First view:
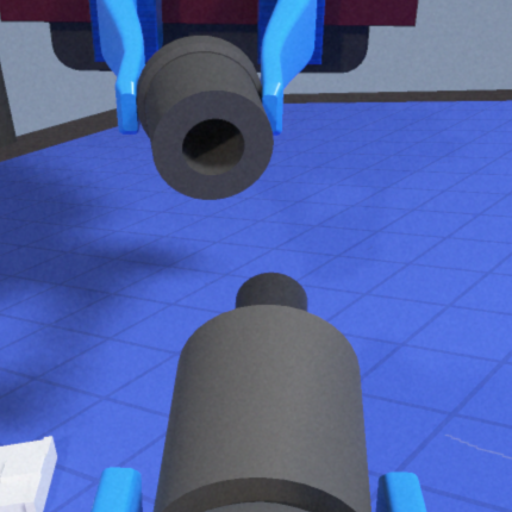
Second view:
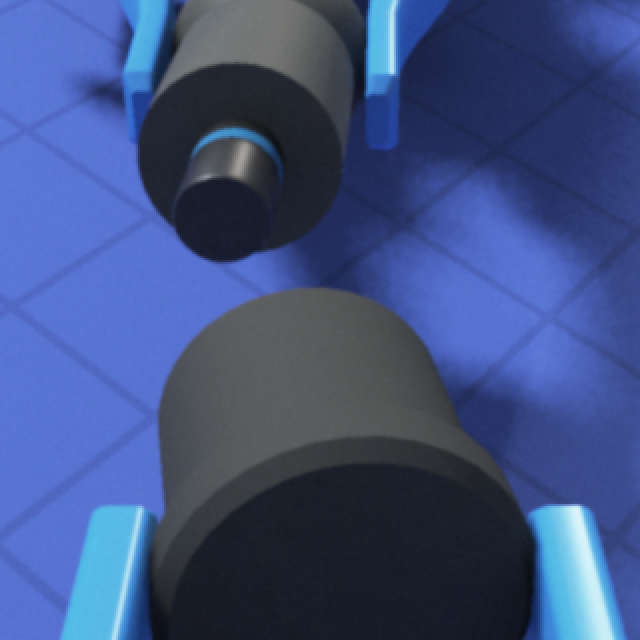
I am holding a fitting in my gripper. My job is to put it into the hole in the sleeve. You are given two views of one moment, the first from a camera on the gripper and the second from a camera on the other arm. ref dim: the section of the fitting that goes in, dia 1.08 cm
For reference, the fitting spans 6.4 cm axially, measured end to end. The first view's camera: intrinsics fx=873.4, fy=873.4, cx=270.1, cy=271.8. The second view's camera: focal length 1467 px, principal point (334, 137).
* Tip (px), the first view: (271, 299)
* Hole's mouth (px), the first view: (213, 147)
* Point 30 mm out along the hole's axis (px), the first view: (238, 235)
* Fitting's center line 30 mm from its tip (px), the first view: (265, 451)
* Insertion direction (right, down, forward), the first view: [-0.19, -0.58, 0.79]
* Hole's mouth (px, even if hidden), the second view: (301, 415)
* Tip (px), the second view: (221, 220)
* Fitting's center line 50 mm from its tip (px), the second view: (267, 68)
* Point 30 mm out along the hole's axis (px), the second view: (260, 249)
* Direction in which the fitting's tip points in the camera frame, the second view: [-0.06, 0.37, -0.93]
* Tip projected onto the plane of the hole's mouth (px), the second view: (266, 449)
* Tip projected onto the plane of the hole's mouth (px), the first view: (228, 160)
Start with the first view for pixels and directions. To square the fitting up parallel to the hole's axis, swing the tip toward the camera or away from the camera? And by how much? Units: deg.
Toward, 3 degrees
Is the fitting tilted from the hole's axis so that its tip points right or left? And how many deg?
Right, 12 degrees
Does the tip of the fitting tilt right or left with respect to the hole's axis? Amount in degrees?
Right, 12 degrees
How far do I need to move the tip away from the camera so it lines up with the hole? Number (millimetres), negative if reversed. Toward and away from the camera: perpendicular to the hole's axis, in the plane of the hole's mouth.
-3.5
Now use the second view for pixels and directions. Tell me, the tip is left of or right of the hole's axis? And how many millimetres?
Left, 3.3 mm
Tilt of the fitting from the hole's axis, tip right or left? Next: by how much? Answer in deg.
Left, 12 degrees
